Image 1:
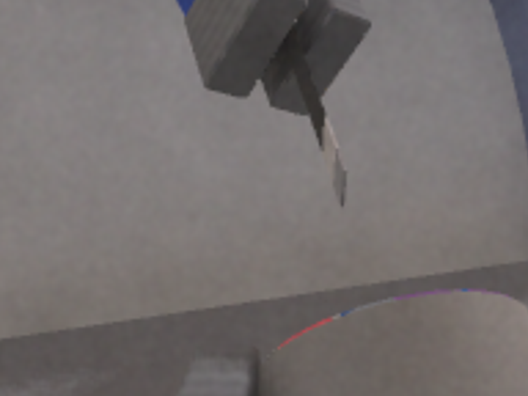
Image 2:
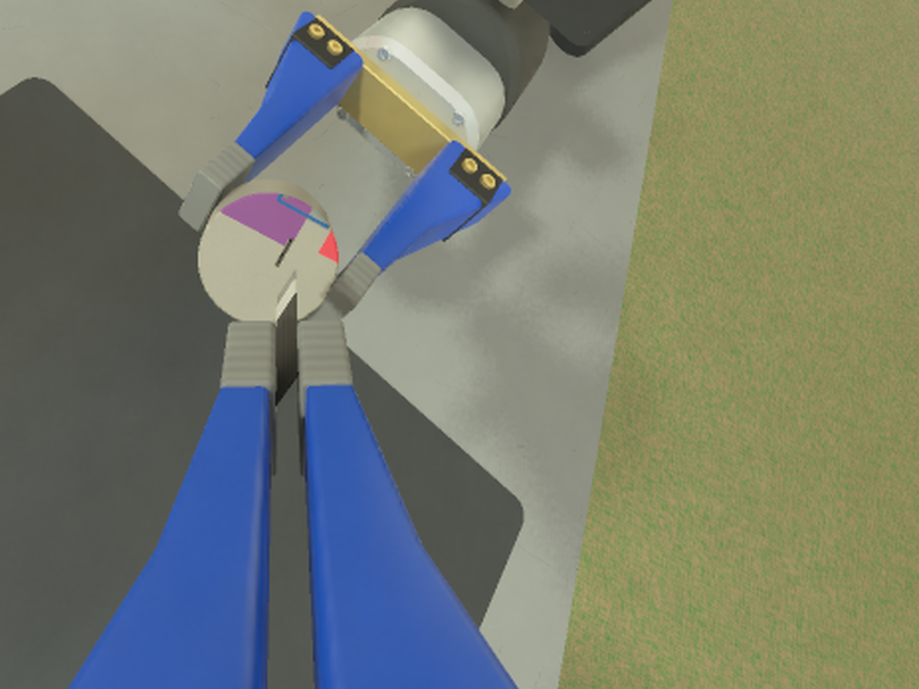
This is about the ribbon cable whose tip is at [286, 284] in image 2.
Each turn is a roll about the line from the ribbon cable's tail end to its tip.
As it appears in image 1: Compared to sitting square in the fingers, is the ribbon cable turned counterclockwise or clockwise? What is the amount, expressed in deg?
counterclockwise, 30°
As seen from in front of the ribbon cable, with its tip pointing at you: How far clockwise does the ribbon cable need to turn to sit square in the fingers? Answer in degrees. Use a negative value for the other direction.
30
